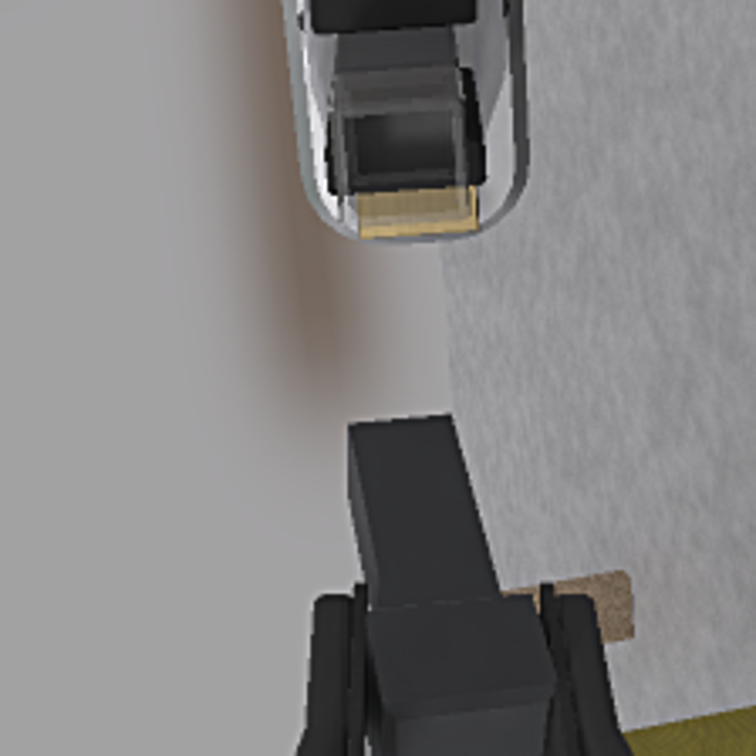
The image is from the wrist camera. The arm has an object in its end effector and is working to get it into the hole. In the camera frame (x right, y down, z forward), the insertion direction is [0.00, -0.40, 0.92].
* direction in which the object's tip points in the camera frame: [-0.16, -0.59, 0.80]
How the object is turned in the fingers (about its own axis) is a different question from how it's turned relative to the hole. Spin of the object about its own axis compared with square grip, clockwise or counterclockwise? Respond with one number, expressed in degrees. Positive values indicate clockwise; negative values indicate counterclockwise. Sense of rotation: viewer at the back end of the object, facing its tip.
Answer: 1
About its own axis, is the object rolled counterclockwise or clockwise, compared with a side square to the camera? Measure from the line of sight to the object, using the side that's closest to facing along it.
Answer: clockwise
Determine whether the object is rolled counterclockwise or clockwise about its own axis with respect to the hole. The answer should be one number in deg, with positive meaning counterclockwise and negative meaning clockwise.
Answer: -4
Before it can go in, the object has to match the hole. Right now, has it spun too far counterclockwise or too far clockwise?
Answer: clockwise
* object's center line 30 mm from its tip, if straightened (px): (401, 649)
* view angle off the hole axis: 21 deg
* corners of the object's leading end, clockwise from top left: (348, 423), (451, 413), (447, 487), (348, 497)
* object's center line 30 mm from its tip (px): (456, 703)
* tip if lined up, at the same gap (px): (401, 199)
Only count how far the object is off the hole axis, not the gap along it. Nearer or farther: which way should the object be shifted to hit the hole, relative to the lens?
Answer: Nearer
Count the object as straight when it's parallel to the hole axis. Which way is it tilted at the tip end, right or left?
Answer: left
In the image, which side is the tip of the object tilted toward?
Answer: Left
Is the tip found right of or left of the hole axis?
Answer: left
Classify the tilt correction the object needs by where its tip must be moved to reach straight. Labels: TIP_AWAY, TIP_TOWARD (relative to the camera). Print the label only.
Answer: TIP_AWAY
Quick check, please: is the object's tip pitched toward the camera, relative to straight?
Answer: Yes
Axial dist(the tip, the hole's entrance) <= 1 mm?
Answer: no
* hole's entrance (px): (401, 164)
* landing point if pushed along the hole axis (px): (398, 411)
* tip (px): (399, 456)
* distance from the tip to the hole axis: 27.7 mm
